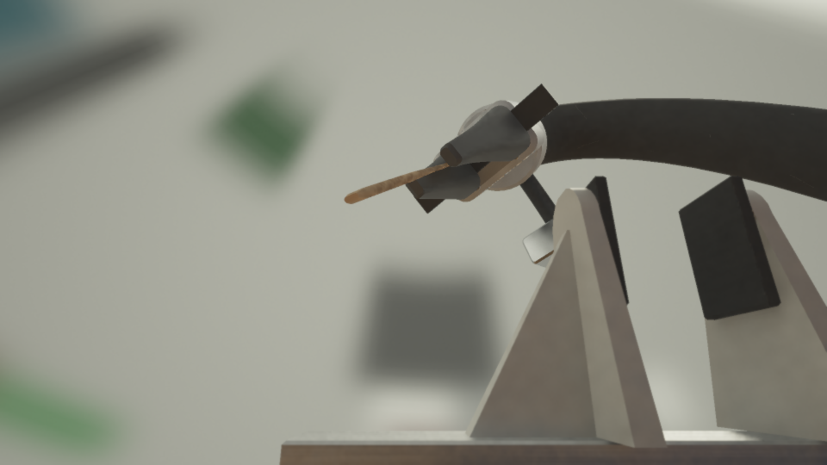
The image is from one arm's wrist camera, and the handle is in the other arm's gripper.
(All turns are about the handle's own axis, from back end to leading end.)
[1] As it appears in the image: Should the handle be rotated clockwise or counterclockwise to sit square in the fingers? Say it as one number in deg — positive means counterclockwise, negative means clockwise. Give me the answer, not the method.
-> 18
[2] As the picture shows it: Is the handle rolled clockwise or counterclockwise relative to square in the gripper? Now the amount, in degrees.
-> clockwise, 18°
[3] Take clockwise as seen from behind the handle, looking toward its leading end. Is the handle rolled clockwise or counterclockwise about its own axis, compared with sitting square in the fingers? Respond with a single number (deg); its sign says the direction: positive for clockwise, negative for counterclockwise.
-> -18
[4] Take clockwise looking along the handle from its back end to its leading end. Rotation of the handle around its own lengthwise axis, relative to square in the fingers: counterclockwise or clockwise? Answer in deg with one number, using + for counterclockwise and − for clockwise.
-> 18
